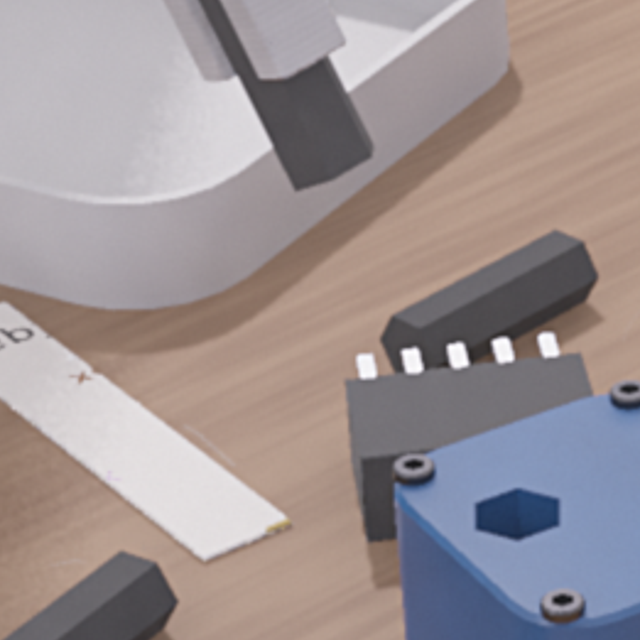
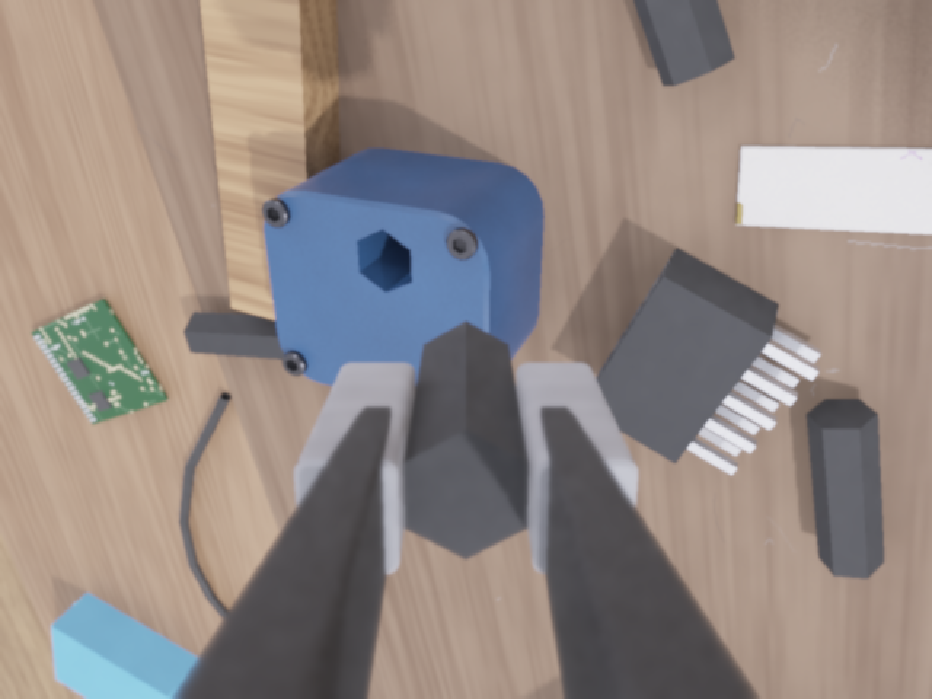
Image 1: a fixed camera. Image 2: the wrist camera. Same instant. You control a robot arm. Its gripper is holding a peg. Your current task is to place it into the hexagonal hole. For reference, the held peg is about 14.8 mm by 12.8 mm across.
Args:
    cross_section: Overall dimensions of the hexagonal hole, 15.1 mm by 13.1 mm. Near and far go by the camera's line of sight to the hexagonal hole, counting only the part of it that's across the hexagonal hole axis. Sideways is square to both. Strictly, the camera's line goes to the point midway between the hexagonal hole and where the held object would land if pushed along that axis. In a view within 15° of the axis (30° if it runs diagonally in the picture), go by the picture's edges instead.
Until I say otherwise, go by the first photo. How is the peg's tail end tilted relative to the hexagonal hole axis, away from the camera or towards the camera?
away

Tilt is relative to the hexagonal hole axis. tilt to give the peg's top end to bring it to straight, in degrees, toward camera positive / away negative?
+15.0°
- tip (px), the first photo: (335, 169)
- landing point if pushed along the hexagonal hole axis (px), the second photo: (556, 258)
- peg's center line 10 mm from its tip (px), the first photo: (306, 111)
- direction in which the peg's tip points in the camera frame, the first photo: [0.40, 0.88, 0.27]

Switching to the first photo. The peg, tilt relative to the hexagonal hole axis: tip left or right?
right

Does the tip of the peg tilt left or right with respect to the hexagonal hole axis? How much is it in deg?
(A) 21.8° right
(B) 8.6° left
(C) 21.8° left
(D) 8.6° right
A

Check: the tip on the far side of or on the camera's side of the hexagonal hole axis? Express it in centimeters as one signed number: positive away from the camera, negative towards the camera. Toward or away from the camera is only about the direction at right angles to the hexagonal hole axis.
3.1
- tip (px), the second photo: (466, 367)
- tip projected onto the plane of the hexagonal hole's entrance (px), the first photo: (354, 420)
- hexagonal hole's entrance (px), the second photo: (384, 261)
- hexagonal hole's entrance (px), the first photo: (517, 514)
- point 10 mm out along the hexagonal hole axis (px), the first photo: (514, 458)
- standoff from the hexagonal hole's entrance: 4.5 cm
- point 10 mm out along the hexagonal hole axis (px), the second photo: (361, 279)
